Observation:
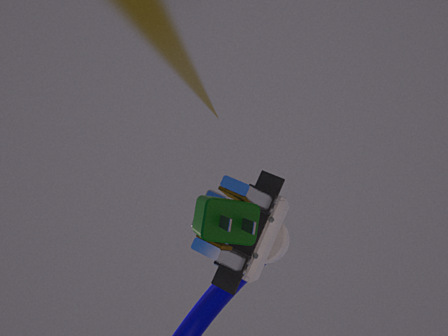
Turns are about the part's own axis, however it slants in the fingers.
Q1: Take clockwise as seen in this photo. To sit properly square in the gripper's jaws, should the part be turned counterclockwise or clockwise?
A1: clockwise
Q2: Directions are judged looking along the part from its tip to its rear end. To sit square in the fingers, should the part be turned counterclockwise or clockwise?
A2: clockwise
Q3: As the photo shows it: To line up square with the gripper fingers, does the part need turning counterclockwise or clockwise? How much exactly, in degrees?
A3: clockwise, 17°
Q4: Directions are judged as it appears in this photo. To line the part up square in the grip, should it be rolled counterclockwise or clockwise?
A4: clockwise
